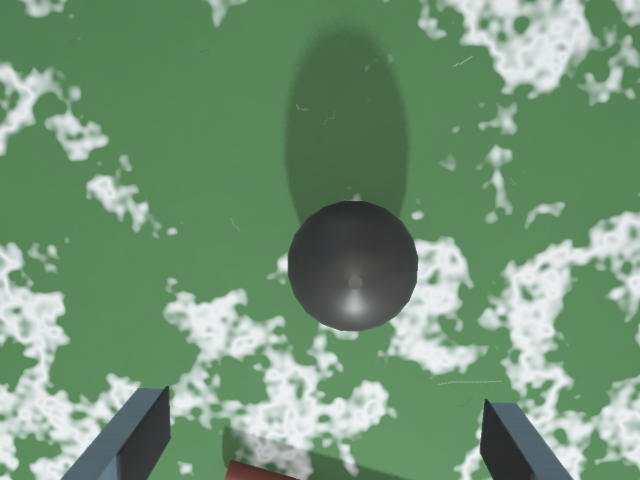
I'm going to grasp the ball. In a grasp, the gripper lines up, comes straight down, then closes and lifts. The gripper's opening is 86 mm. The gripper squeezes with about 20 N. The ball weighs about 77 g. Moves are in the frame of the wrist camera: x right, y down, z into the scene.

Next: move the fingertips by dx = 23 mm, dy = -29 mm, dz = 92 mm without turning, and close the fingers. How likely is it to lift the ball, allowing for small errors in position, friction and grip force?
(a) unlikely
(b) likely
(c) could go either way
b
